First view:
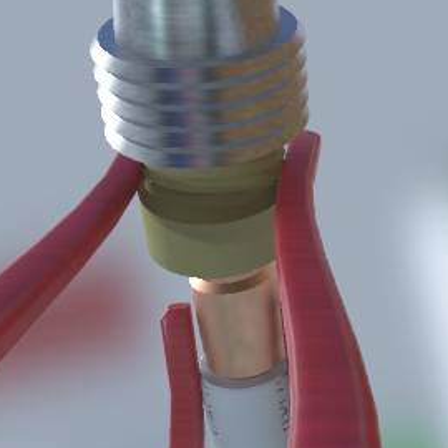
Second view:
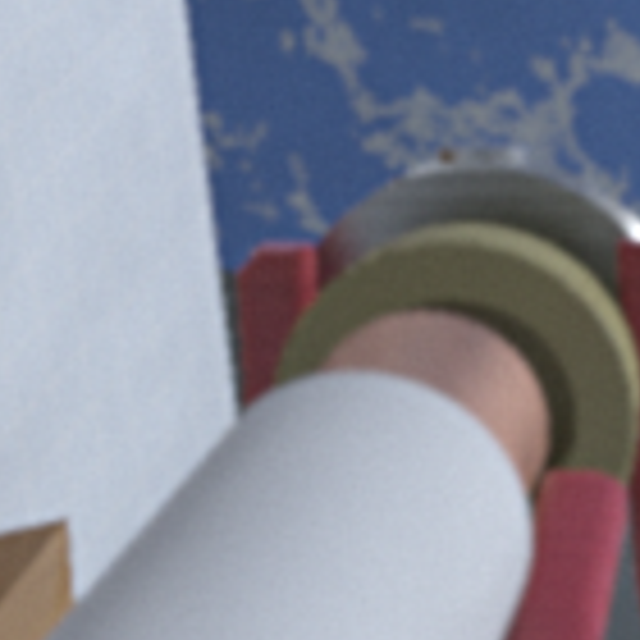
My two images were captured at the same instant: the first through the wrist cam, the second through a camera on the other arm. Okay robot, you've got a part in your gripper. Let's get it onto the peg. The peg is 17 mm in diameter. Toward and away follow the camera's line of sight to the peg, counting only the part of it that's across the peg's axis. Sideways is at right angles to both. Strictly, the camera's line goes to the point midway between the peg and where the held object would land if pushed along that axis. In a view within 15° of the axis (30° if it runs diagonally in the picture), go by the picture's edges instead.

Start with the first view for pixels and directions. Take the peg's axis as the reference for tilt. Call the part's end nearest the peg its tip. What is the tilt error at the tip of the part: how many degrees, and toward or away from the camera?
9° away from the camera

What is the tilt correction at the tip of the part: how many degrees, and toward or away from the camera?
9° toward the camera

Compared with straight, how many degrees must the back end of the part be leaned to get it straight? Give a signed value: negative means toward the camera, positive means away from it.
+9°

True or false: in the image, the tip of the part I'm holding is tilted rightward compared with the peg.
False

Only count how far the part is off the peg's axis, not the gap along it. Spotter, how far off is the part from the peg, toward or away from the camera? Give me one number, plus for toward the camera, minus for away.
+3 mm

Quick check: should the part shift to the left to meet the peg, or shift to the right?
It should shift to the right.
